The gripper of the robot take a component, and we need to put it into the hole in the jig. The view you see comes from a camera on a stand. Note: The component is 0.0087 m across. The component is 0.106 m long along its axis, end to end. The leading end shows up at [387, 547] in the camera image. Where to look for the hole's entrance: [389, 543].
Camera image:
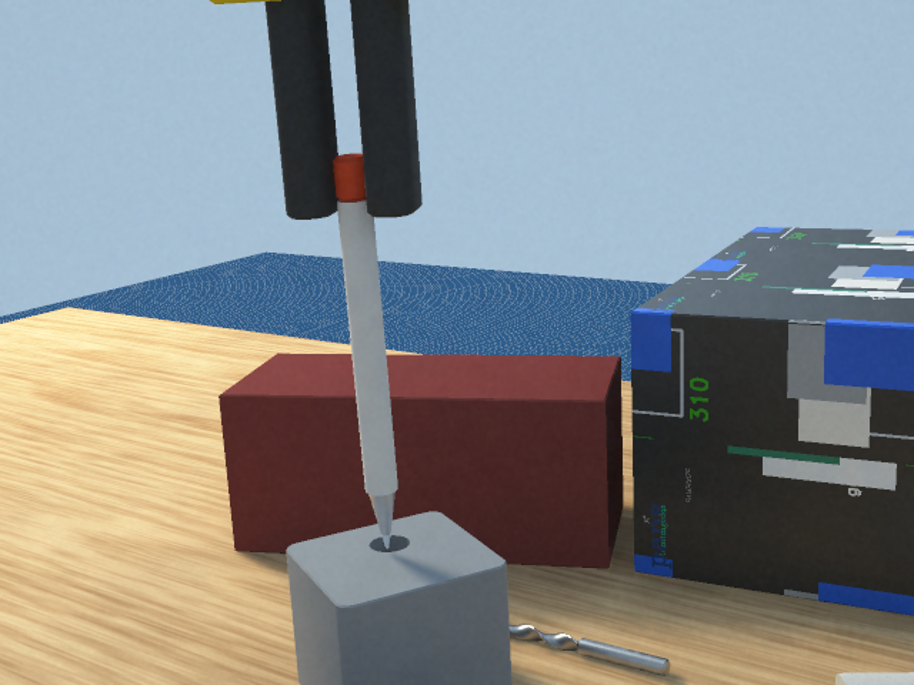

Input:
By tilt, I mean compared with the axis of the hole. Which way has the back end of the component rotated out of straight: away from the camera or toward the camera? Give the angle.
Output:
Toward the camera, 4°
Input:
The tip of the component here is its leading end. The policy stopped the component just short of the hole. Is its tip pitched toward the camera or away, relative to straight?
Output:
Its tip is pitched away from the camera.
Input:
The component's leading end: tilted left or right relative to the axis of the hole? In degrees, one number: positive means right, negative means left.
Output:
1
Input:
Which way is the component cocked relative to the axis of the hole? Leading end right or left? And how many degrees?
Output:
Right, 1°
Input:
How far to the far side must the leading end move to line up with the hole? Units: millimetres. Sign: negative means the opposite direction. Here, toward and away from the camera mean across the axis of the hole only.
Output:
6.1
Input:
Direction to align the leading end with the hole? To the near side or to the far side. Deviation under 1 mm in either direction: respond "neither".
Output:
Far side
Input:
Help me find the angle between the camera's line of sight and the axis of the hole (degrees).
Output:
66°
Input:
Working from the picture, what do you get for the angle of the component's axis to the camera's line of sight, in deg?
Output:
62°
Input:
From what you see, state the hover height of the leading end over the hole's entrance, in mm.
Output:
1.5 mm
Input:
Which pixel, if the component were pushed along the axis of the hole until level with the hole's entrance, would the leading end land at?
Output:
[387, 553]
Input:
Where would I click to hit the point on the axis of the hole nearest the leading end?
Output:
[389, 538]
